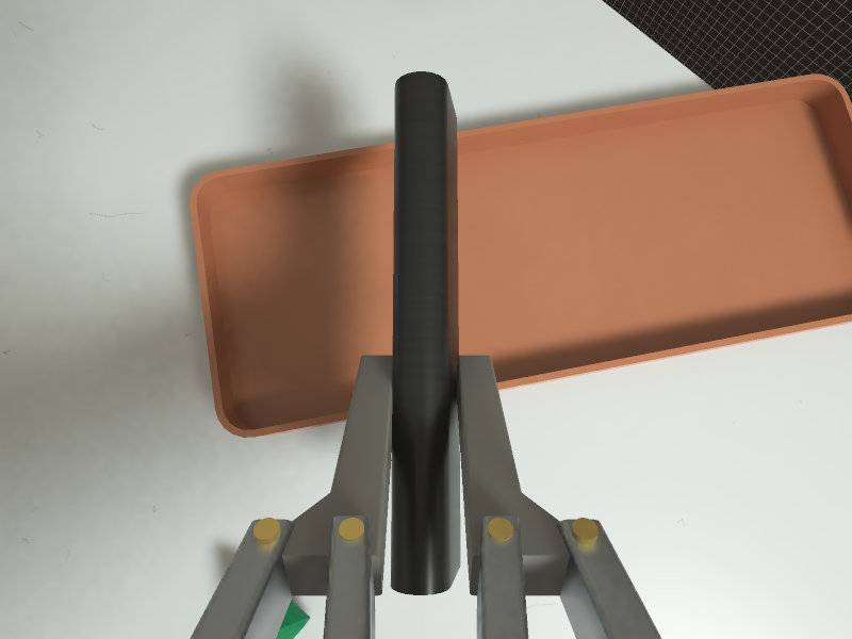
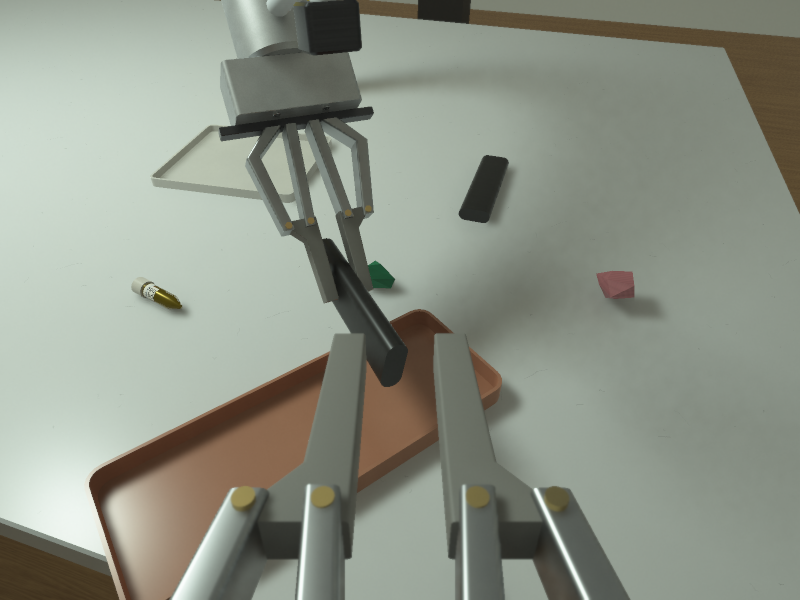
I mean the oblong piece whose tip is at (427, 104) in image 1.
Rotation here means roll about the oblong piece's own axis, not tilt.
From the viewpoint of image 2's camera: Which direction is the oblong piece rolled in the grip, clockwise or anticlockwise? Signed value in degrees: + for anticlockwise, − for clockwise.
-10

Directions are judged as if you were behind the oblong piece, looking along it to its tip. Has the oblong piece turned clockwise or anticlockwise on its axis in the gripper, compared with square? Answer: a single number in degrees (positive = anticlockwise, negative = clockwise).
+10

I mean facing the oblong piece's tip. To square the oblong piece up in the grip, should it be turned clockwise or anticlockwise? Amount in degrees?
10° anticlockwise
